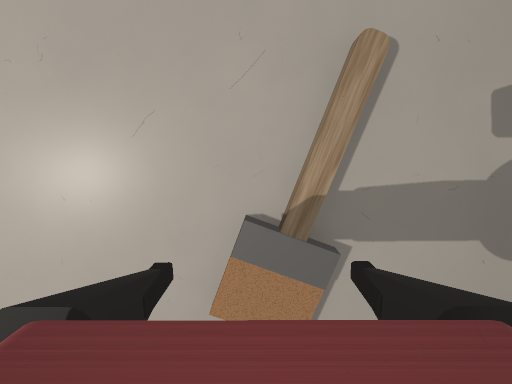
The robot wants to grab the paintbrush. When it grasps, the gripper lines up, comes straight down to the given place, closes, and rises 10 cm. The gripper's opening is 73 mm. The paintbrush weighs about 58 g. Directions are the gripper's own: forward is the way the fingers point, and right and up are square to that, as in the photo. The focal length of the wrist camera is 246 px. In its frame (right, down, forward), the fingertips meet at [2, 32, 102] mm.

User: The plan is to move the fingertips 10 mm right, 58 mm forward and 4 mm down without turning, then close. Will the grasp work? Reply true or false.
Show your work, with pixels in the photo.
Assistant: Open fingertips: [220, 233] and [333, 232]
Their height above the table: 9 mm
Way in: clear.
The fingers overlap it by 4 mm from their tips.
Width at the pads: 46 mm
Once gripped, the pads press on it about 20° from head-on.
Weight: about 58 g
Center of mass: [292, 233], 12 mm horizontally from the middle of where it's gripped
The pads can hold that.
Answer: true
